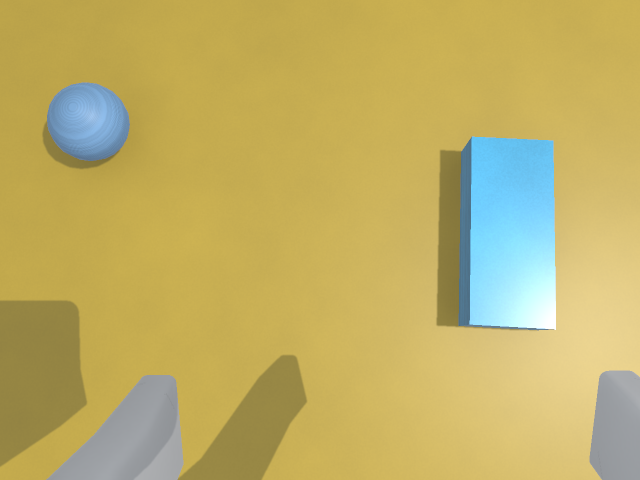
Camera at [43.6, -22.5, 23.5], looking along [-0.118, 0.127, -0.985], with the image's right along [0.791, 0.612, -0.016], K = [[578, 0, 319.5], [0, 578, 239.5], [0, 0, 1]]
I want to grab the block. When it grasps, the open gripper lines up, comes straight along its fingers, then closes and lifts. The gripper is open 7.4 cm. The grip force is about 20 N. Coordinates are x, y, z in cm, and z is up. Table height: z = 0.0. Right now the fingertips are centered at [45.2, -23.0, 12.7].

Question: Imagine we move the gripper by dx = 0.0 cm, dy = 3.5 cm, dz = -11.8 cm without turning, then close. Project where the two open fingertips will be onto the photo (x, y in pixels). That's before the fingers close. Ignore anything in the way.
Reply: [315, 307] and [506, 305]

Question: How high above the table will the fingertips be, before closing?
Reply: 0.9 cm

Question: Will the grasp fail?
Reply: Yes
